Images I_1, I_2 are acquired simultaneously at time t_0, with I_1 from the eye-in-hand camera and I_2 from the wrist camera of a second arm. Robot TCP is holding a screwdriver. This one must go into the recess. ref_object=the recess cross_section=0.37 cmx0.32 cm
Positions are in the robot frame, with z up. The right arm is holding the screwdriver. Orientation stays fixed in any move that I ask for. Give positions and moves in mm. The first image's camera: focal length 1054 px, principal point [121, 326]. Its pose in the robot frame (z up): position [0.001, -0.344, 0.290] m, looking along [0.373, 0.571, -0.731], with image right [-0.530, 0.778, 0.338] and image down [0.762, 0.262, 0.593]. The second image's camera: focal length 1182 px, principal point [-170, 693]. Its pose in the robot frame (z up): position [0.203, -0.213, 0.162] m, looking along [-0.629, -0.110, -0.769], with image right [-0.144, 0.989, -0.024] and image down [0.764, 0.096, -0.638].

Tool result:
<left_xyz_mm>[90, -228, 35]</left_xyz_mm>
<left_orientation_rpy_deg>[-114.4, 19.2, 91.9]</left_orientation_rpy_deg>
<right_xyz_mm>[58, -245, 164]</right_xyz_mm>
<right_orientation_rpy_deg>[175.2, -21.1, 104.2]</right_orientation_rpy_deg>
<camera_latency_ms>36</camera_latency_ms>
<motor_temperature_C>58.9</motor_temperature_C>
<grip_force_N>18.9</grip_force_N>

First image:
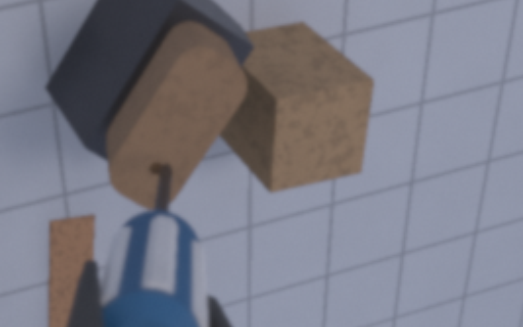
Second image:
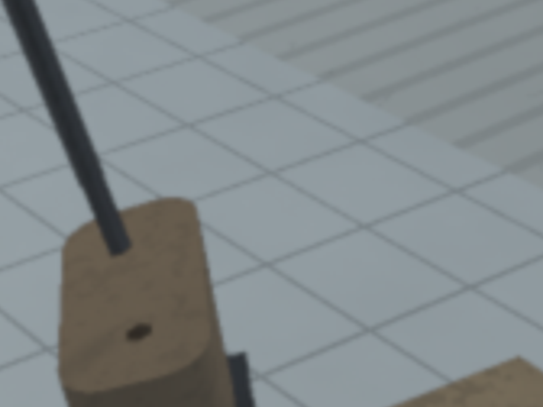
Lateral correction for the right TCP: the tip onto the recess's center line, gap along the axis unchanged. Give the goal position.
[62, -245, 164]
